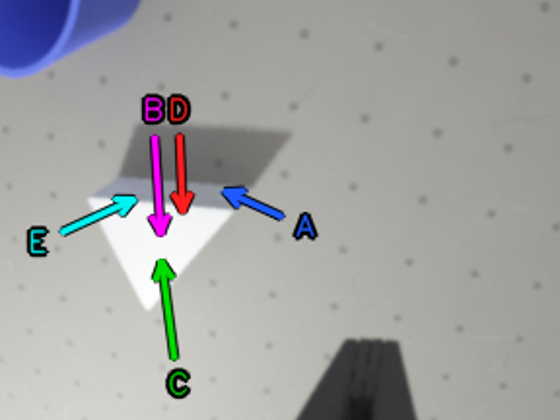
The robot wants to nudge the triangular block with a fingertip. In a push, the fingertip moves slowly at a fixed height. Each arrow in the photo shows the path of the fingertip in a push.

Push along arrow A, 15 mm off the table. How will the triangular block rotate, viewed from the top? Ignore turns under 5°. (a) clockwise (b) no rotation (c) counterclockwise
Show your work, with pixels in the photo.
The push goes from (280, 216) to (226, 191).
In the photo, it goes mostly left.
The center of mass is at (165, 228).
The push's line passes above the center of mass.
Pushing left, above the center of mass, turns it counterclockwise.
Answer: c
